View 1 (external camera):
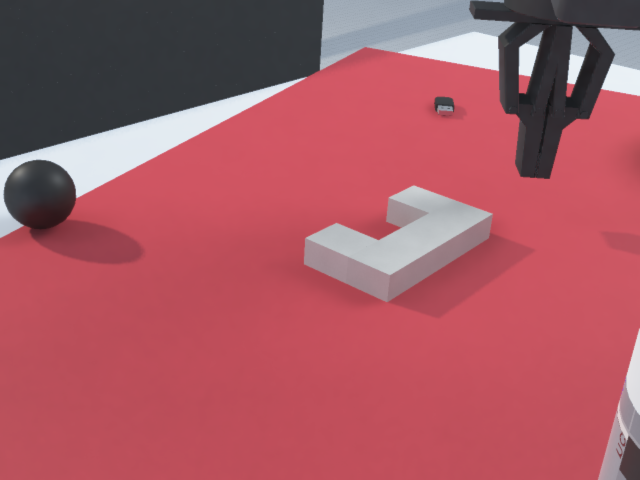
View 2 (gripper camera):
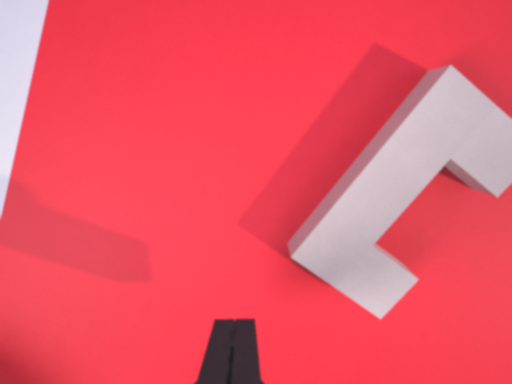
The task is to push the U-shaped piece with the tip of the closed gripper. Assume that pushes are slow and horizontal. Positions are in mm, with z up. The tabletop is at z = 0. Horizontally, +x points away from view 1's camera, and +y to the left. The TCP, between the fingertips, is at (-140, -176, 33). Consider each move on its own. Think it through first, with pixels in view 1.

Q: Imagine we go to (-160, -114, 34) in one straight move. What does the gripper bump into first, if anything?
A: Path of the gripper's tip: (532, 171) to (436, 176)
Height above the table: 33 mm to 34 mm
Nothing is in the way.
Answer: Nothing

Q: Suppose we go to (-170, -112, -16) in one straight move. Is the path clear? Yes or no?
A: Path of the gripper's tip: (532, 171) to (426, 257)
Height above the table: 33 mm to -16 mm
After 37 mm, a finger hits the U-shaped piece at (475, 207).
Answer: No
